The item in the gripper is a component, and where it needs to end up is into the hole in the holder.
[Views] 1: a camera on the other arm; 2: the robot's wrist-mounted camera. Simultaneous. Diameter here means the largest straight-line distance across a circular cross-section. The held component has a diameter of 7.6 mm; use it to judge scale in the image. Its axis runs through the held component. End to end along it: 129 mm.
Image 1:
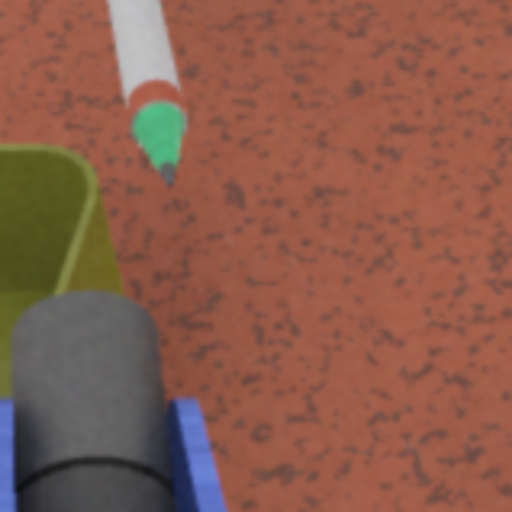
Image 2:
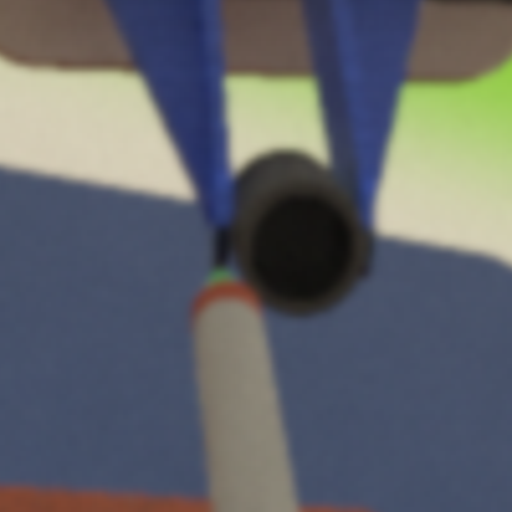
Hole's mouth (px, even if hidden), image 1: [84, 338]
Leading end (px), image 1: [170, 184]
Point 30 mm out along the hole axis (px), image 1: [75, 163]
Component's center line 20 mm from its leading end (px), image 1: [154, 105]
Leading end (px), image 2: [218, 269]
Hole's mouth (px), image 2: [301, 249]
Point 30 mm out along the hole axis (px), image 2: [323, 291]
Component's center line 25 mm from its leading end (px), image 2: [231, 350]
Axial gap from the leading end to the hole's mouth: 25 mm
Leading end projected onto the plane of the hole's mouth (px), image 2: [210, 236]
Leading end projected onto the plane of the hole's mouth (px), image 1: [187, 331]
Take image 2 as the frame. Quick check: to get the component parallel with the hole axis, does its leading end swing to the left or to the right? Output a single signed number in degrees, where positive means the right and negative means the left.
0.4
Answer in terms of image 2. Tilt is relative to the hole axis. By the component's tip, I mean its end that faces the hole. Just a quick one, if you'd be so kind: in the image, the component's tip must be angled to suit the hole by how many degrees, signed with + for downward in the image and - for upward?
+9.7°
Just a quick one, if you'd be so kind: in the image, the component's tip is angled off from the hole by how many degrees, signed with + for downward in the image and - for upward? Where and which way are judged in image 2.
-9.7°
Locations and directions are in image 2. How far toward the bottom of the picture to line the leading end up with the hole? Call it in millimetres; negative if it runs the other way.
2
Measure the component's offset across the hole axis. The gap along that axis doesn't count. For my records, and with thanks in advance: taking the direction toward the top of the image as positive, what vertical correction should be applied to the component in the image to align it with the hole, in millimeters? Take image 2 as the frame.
-2 mm
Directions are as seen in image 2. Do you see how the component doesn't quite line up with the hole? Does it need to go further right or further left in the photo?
It needs to go further right.
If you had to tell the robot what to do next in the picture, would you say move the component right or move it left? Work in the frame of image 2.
I'd say move it right.
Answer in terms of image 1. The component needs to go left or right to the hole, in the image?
Left
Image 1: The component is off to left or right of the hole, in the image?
Right
